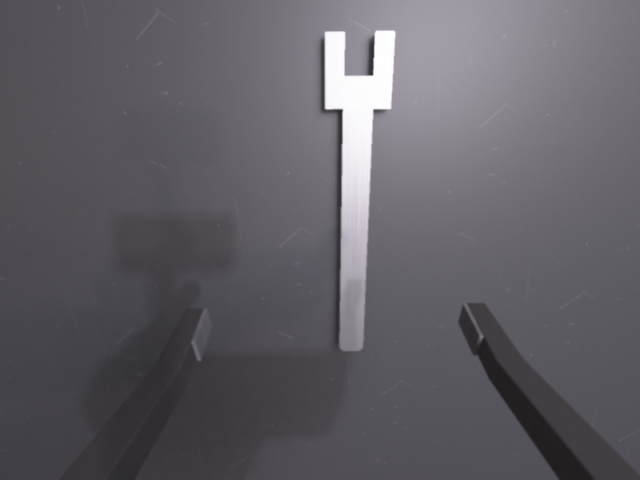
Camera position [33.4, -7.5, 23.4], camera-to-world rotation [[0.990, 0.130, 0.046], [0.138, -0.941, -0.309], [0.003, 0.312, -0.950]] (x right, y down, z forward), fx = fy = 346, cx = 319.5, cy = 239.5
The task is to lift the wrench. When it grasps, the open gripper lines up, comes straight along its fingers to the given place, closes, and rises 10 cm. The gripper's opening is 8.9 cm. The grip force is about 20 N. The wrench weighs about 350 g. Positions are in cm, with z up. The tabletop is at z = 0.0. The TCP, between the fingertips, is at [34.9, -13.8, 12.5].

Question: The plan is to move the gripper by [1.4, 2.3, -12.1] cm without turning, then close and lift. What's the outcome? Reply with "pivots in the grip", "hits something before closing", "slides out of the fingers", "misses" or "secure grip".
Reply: secure grip

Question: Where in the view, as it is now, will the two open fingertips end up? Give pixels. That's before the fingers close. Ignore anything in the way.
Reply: [286, 195] and [419, 193]

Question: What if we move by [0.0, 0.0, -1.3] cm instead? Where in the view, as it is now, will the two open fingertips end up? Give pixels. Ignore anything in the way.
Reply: [220, 300] and [447, 295]

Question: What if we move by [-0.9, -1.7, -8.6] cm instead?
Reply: [235, 266] and [382, 263]
